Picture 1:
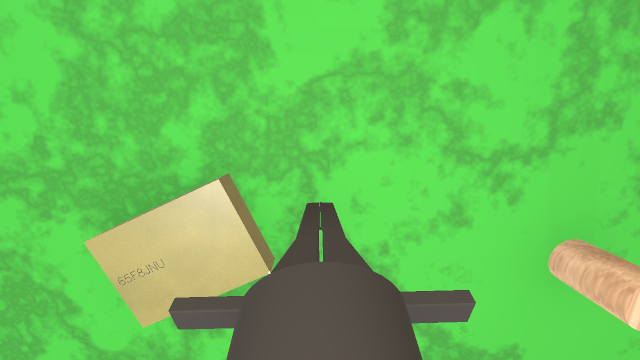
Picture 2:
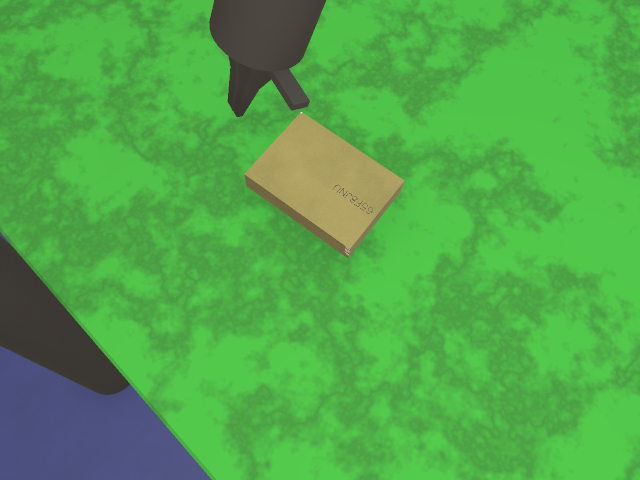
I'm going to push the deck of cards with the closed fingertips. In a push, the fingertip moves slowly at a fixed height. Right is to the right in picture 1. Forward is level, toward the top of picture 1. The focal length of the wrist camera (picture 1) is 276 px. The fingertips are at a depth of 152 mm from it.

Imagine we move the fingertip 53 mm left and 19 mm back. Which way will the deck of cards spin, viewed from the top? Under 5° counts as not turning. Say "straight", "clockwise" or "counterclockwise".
straight

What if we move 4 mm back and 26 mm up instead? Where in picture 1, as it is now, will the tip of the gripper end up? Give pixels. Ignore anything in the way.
(320, 231)
